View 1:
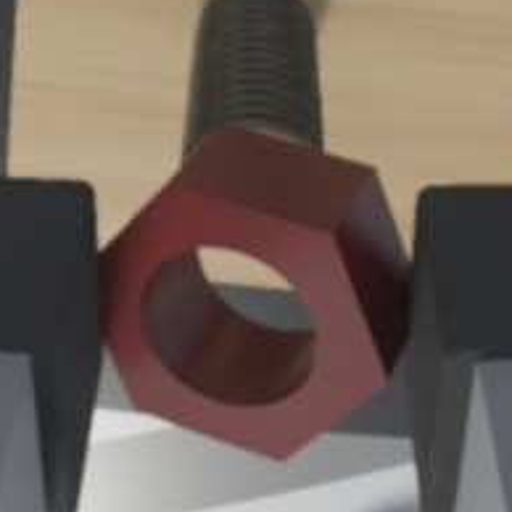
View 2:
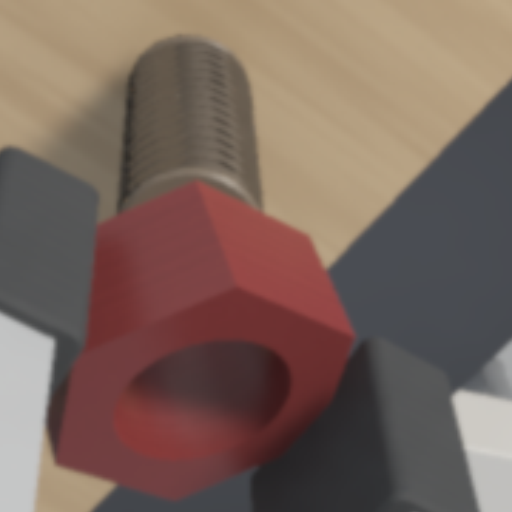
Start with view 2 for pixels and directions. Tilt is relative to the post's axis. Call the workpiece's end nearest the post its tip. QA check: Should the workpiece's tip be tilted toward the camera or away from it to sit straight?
The tip should be tilted 14.5° away from the camera.
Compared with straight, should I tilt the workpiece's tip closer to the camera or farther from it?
Farther from the camera.
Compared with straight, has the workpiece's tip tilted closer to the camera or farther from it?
Closer to the camera.
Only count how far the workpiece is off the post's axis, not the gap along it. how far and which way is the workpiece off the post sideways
2.3 mm left
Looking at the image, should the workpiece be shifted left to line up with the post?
No
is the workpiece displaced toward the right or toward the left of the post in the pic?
toward the left
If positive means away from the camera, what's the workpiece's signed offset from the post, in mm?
-1.1 mm
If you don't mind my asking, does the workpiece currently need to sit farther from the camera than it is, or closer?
farther
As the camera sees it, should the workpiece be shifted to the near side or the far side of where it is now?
the far side
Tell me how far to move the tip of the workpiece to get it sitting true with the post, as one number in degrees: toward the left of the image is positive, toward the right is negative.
-14.4°
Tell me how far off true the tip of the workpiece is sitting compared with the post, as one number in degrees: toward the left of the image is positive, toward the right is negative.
14.4°
